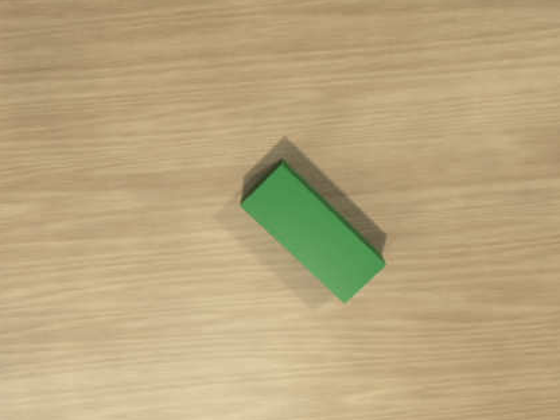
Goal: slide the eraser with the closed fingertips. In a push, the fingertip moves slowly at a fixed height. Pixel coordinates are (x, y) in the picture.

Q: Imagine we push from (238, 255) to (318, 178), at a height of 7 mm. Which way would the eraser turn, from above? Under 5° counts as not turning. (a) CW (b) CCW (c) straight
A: a
